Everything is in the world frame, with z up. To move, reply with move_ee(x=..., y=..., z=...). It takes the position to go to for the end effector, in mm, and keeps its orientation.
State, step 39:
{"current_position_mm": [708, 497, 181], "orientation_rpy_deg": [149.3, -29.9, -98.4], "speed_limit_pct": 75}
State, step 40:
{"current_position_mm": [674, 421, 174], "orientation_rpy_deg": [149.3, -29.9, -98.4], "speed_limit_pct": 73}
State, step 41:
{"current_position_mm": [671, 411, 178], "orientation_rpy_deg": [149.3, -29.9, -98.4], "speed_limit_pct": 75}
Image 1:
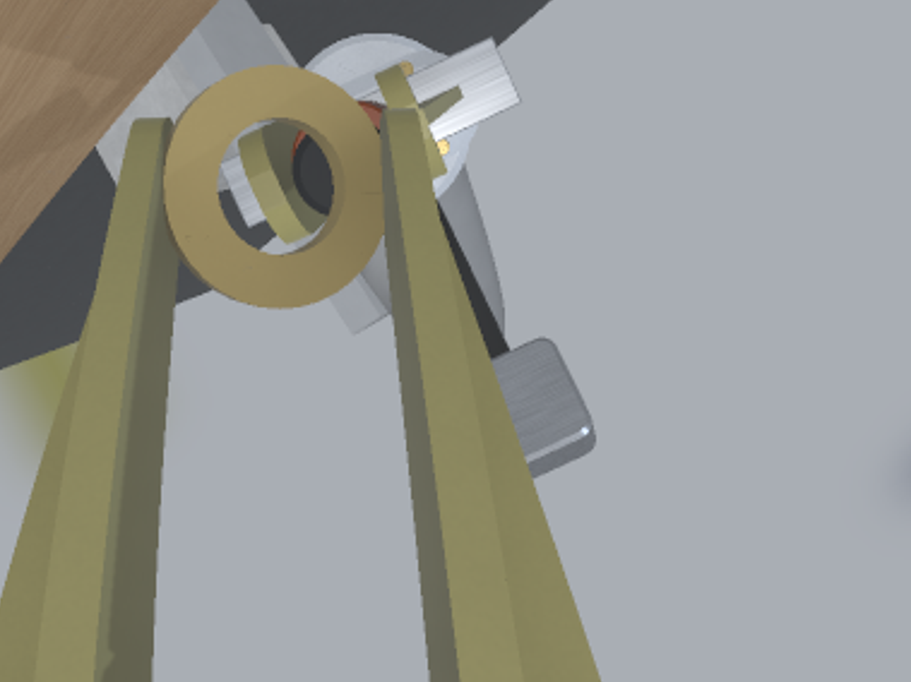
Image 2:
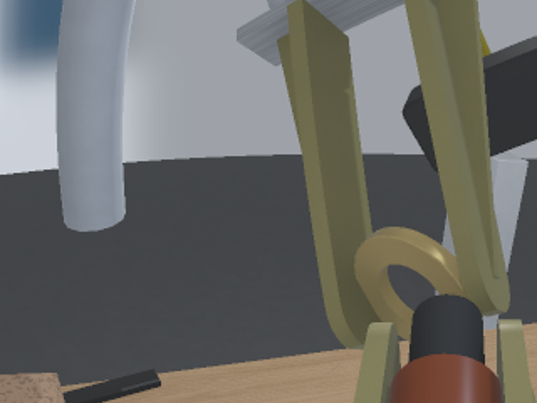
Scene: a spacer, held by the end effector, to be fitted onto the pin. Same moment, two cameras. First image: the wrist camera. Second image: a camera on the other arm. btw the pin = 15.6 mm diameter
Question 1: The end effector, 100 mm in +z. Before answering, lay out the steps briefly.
Now at [671, 411, 178]
Move by [0, 0, 100]
x: 671 + 0 = 671
y: 411 + 0 = 411
z: 178 + 100 = 278
=> move_ee(x=671, y=411, z=278)
